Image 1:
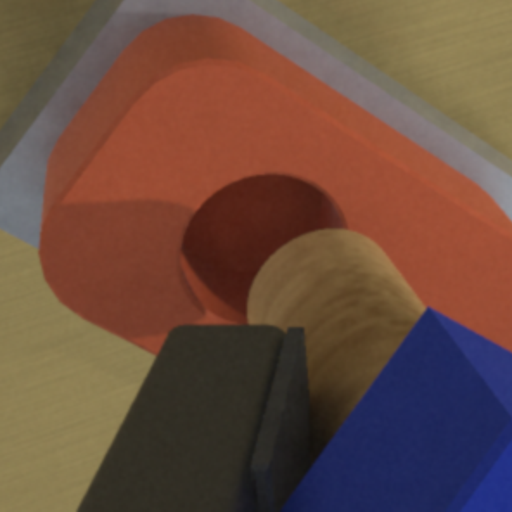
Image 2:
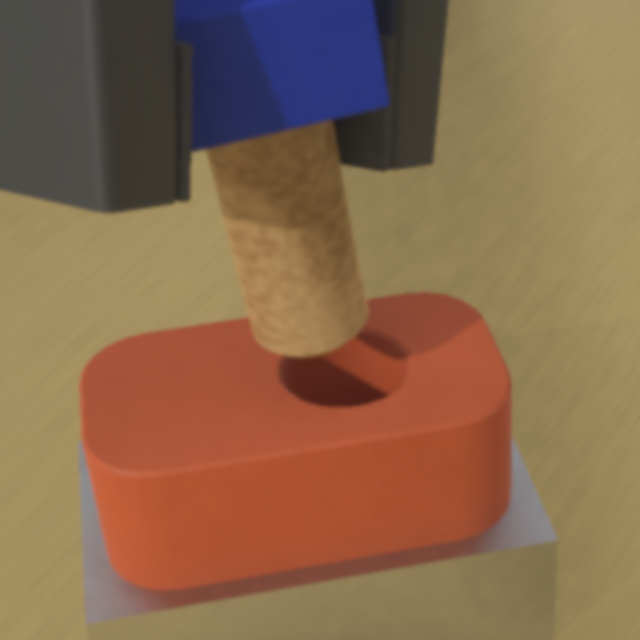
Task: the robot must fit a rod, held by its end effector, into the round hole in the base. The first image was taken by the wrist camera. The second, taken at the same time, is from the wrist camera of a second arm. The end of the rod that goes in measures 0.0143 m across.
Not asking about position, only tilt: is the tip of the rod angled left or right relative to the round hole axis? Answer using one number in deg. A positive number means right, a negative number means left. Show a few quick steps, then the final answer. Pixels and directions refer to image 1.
Tip at [317, 289]
30 mm back along its center line: [430, 478]
If it were straight, that would be at [391, 472]
The difference has a component of 35.3 px right
At about 13.95 px/mm, that's 35.3 / 13.95 = 2.5 mm
Its back end leans asin(2.5 / 30) = 5° that way, so its tip points left
=> -5

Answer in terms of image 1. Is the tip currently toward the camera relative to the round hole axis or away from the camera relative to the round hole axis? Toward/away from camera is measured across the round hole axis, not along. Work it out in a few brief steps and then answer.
Image 1: tip at [317, 289], round hole at [265, 252]
Image 2: tip at [312, 329], round hole at [345, 365]
Let g be the gap along the axis, d the offset away from image 1's camera, and s the offset to the right in image 1
s ≈ 3.4 mm
In image 1 it looks 5.1 mm out along the axis: 0.43 g + 0.9 d - 0.03 s = 5.1
In image 2 it looks 4.7 mm out along the axis: 0.81 g + 0.28 d - 0.52 s = 4.7
Solving: g = 7.2 mm, d = 2.4 mm
=> away

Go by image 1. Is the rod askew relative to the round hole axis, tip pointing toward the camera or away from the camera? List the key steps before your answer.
Tip at [317, 289]
30 mm back along its center line: [430, 478]
If it were straight, that would be at [391, 472]
The difference has a component of 24.0 px away from the camera
At about 11.36 px/mm, that's 24.0 / 11.36 = 2.1 mm
Its back end leans asin(2.1 / 30) = 4° that way, so its tip points toward the camera
=> toward

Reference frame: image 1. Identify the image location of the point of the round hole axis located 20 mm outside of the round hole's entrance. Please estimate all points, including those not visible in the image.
[297, 349]

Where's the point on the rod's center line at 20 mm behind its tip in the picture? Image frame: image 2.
[281, 191]

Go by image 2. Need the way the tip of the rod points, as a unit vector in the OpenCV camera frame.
[0.15, 0.77, 0.63]

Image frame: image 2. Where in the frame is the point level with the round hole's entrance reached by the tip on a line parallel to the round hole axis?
[317, 377]

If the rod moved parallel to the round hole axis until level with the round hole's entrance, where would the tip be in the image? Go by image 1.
[304, 258]

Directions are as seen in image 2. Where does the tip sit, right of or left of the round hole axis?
left
